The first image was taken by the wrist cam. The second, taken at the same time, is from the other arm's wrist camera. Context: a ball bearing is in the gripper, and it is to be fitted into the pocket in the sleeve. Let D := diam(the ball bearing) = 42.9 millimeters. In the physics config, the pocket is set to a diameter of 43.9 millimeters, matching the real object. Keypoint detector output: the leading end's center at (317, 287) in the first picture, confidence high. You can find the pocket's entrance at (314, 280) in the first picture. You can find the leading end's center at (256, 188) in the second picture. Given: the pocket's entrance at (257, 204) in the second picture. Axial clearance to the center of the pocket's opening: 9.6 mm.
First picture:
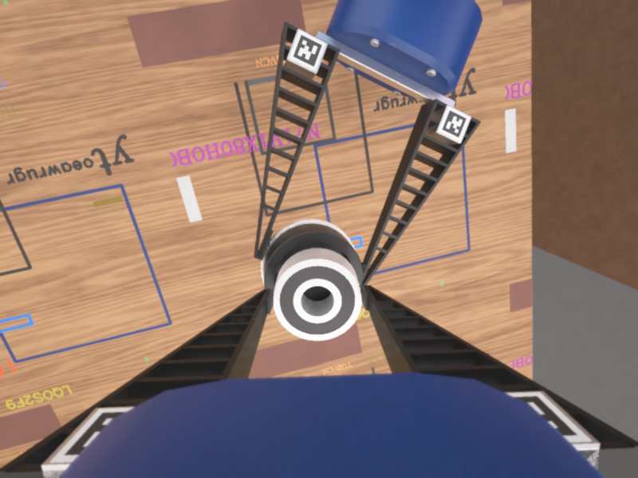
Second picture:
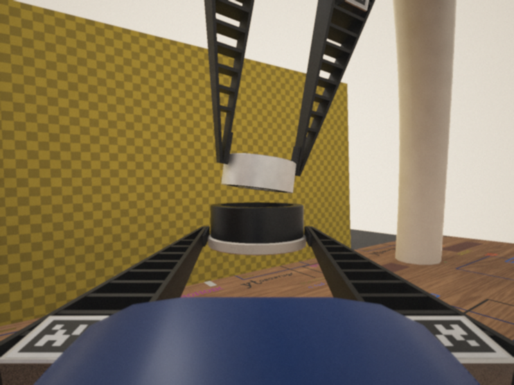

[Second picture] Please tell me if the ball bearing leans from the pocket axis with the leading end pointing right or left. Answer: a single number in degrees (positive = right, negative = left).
-7
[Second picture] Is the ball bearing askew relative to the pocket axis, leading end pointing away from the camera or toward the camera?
Toward
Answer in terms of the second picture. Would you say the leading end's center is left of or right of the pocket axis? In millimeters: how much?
0.0 mm
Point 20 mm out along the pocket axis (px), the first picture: (320, 295)
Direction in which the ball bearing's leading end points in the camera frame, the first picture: [-0.02, -0.28, 0.96]
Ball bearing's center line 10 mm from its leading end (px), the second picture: (258, 172)
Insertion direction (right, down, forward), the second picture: [0.00, 1.00, 0.02]
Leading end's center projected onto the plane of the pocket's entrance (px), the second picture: (256, 204)
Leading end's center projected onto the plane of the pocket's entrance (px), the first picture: (314, 280)
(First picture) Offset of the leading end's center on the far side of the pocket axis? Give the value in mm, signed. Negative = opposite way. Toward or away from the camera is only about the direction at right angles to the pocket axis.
0.0
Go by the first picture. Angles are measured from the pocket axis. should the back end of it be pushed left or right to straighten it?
right
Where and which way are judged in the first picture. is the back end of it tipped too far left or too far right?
left
